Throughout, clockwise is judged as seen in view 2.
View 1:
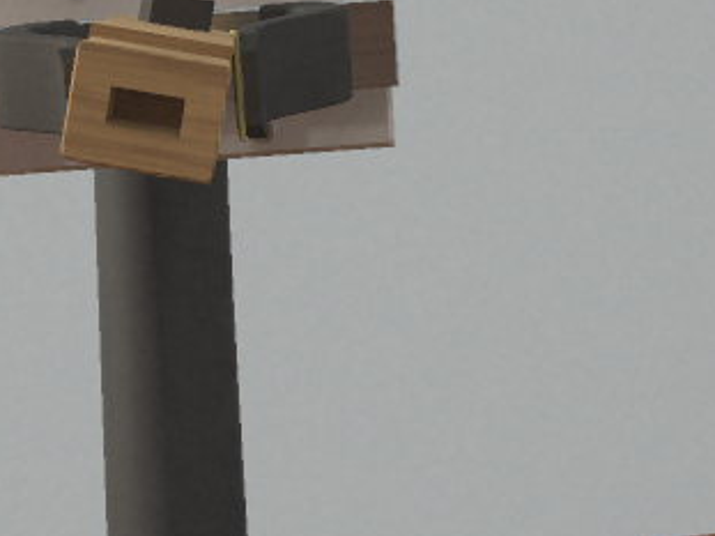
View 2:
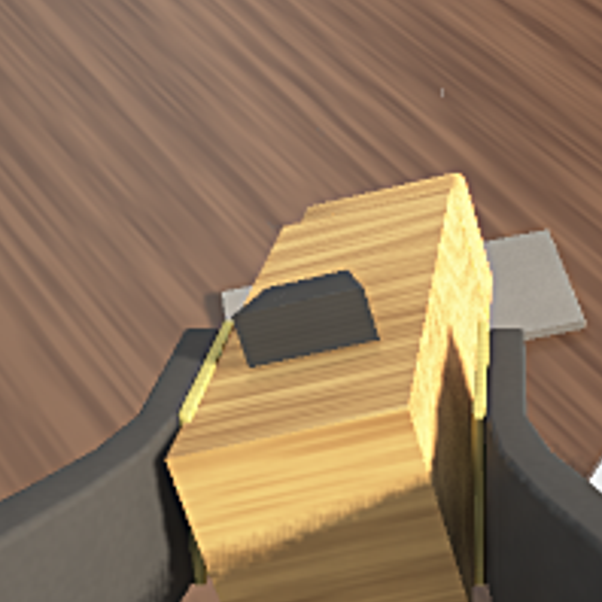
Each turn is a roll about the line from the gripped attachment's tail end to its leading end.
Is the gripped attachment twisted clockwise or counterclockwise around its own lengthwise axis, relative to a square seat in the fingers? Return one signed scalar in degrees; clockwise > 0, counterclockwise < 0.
-14.0
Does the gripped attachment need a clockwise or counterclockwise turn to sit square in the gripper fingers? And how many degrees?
14.0 degrees clockwise
